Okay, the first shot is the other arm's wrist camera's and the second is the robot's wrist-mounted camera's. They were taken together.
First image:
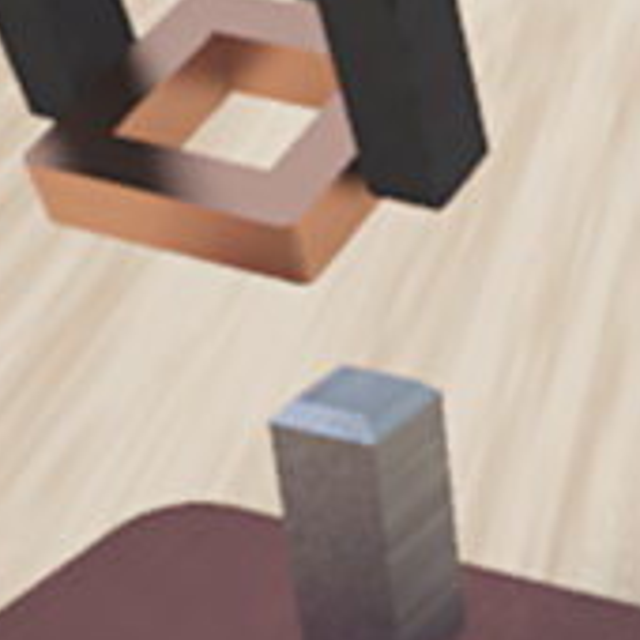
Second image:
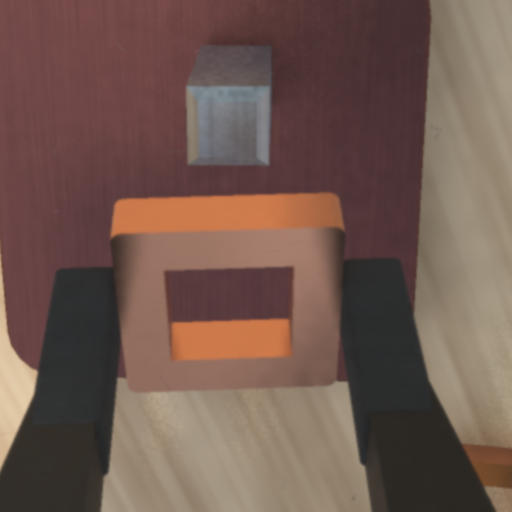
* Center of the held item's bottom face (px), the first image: (260, 159)

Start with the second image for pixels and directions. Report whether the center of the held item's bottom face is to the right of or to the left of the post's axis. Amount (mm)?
Right, 3.5 mm

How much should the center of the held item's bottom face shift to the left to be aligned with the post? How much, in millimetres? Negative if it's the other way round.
3.5
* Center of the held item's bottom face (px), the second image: (229, 278)
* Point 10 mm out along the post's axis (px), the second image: (223, 149)
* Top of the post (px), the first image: (354, 388)
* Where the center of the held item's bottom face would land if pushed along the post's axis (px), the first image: (301, 441)

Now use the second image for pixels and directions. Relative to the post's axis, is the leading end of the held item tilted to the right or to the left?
Left

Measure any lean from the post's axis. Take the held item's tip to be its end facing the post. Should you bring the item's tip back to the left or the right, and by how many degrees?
The right, 6°
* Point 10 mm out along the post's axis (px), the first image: (343, 302)
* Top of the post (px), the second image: (227, 129)
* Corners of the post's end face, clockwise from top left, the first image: (291, 399), (342, 363), (415, 378), (366, 416)
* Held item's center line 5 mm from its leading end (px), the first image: (246, 115)

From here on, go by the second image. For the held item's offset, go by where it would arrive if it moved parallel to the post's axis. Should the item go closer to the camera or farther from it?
Closer

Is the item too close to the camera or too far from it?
Too far
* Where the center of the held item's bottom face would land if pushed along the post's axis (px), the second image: (238, 199)

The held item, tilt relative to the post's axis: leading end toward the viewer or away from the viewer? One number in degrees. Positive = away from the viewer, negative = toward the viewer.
-17

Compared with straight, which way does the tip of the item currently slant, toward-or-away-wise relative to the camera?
Toward the camera

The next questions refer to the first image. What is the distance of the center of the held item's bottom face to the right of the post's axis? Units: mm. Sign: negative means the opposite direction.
-6.0
